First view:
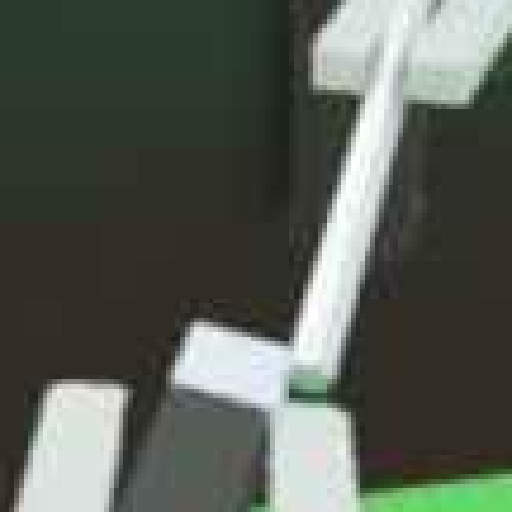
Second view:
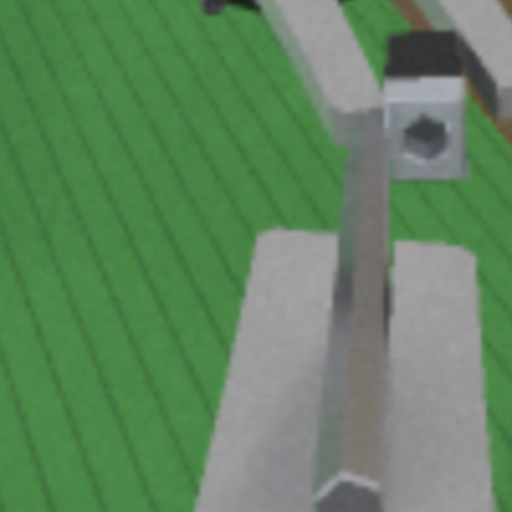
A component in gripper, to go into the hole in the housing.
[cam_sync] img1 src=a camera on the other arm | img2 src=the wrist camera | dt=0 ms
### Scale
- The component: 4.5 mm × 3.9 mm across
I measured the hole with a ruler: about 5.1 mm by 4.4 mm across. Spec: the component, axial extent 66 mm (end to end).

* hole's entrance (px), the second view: [425, 140]
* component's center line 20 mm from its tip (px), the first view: [356, 205]

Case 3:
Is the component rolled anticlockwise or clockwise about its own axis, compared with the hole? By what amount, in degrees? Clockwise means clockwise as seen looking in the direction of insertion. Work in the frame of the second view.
Hard to tell from this view: somewhere between 4.0 degrees clockwise and 26.0 degrees anticlockwise. I'd look again from closer, or from another side.
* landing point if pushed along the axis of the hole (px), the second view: [369, 139]

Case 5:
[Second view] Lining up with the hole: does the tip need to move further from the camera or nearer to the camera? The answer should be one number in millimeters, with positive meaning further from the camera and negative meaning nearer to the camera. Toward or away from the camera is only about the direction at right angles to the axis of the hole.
-0.1

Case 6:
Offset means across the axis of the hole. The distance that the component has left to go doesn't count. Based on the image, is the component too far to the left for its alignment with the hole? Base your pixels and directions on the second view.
Yes

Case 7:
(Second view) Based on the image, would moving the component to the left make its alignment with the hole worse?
Yes
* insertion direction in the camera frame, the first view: [-0.33, 0.61, -0.72]
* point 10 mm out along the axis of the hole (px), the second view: [427, 179]

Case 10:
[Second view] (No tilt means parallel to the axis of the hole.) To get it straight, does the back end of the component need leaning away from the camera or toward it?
Away from the camera
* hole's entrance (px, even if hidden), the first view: [241, 365]
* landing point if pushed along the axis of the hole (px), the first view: [306, 381]
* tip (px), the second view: [369, 140]
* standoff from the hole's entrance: 0.3 mm
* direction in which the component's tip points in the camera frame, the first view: [-0.31, 0.67, -0.67]
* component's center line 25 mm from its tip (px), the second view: [365, 229]
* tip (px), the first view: [307, 379]

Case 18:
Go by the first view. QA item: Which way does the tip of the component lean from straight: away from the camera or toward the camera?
The tip leans 4.2° away from the camera.

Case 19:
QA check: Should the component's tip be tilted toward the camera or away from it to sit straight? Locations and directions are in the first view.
The tip should be tilted 4.2° toward the camera.

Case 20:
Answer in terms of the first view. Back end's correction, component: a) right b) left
a

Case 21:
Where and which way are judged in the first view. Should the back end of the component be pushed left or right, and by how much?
Right, 1.6°

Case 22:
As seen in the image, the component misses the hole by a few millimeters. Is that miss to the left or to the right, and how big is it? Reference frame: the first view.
To the right, 5.7 mm

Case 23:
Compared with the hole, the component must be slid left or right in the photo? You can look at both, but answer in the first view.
Left
